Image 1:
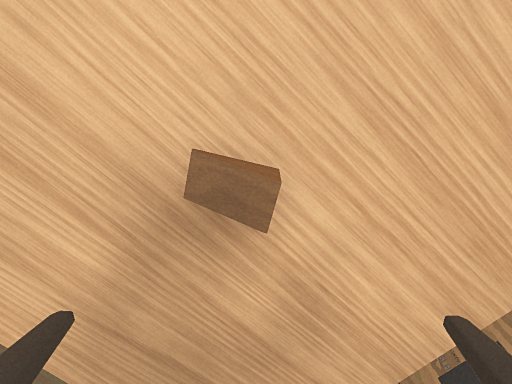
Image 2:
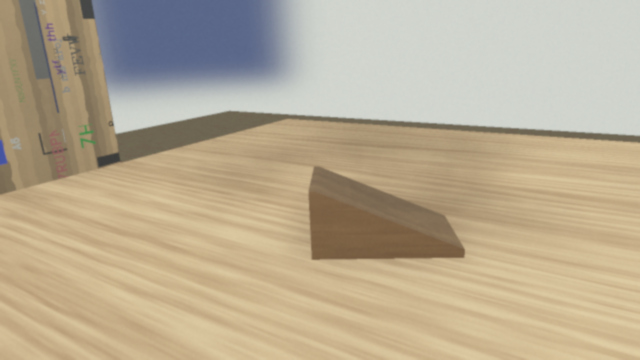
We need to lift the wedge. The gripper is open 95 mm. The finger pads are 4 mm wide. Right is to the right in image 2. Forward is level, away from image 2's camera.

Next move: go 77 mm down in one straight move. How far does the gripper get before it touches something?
All the way
